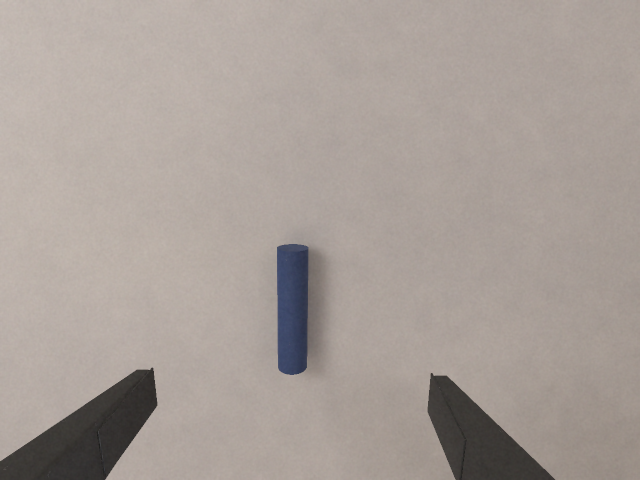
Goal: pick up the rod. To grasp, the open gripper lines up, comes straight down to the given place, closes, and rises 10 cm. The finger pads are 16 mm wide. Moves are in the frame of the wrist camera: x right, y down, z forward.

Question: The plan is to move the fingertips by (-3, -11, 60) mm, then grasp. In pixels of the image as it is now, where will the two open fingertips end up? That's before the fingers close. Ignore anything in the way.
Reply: (204, 317) and (385, 320)

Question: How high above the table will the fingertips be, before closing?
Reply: 21 mm

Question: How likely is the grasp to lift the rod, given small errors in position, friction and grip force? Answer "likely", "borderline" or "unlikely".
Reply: unlikely
